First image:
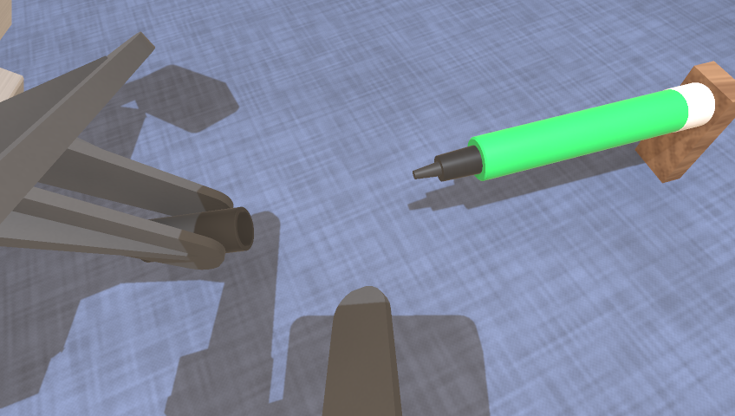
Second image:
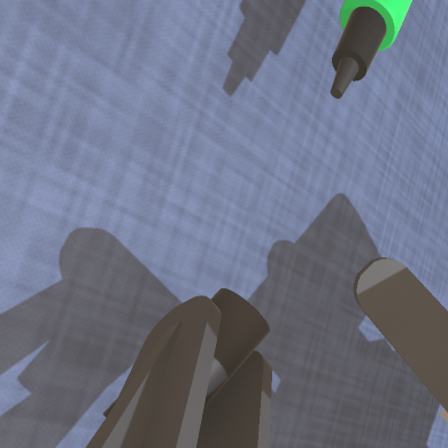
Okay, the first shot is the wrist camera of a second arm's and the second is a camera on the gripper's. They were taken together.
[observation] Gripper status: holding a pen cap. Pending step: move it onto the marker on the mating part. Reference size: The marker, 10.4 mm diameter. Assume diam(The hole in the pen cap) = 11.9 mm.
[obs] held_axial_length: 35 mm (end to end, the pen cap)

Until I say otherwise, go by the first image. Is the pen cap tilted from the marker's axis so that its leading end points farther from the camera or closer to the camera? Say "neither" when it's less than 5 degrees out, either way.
closer
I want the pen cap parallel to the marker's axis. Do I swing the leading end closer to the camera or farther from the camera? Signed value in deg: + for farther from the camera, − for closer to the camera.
16
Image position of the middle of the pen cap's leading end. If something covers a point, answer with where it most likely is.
(245, 228)
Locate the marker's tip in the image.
(414, 175)
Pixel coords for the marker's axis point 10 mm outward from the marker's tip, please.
(386, 181)
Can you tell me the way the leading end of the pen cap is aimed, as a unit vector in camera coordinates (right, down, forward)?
[0.98, -0.13, -0.15]
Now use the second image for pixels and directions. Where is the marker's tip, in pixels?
(336, 93)
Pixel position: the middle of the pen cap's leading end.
(245, 310)
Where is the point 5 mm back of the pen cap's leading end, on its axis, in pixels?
(230, 326)
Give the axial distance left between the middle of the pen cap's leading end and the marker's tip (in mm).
59.6 mm
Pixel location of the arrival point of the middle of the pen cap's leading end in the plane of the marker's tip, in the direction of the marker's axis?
(339, 105)
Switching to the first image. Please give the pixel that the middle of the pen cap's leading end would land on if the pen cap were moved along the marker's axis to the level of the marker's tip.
(416, 185)
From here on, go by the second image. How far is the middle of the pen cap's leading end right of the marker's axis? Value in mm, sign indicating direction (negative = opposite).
1.9
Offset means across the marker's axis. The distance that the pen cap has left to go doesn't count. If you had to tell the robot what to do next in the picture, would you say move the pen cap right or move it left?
I'd say move it left.
